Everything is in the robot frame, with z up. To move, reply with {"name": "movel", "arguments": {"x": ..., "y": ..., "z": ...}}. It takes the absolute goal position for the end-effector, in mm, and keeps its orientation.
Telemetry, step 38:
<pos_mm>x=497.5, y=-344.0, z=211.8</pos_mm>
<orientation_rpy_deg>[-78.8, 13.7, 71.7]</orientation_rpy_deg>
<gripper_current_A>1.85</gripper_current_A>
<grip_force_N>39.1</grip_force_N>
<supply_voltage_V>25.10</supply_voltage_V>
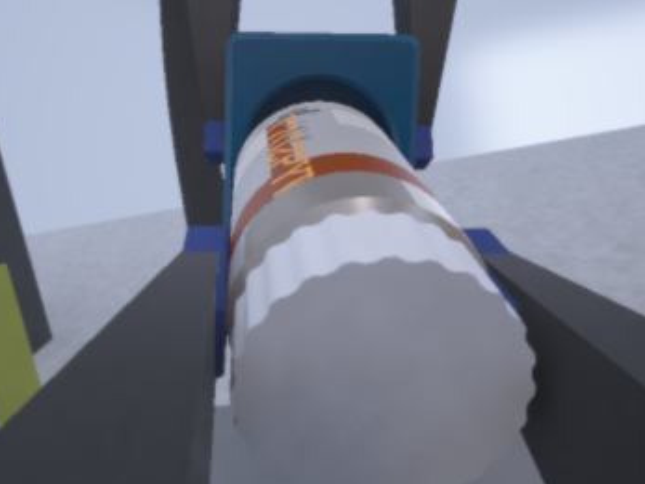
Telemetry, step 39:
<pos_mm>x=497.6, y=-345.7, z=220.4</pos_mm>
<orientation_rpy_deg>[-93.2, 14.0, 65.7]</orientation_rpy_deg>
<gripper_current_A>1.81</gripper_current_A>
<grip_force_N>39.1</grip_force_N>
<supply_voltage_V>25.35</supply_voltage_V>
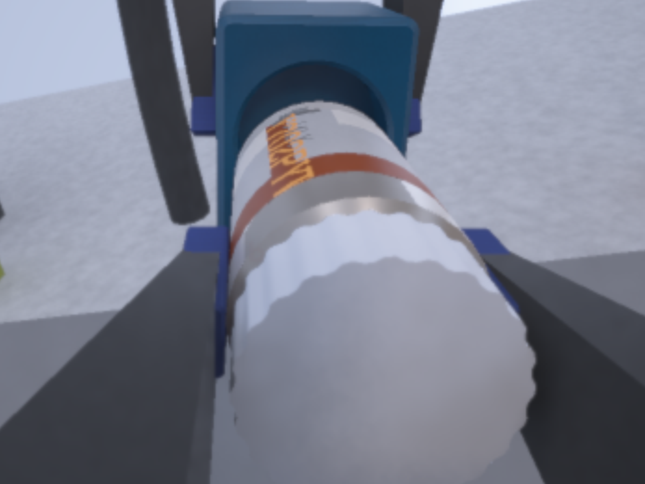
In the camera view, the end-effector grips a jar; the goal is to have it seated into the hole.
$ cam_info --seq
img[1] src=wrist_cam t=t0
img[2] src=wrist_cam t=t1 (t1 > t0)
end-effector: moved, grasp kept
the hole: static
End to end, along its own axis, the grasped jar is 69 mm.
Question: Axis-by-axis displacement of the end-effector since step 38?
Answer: x=0.1, y=-1.7, z=8.6

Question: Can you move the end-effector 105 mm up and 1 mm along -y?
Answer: {"name": "movel", "arguments": {"x": 497.6, "y": -346.7, "z": 325.4}}
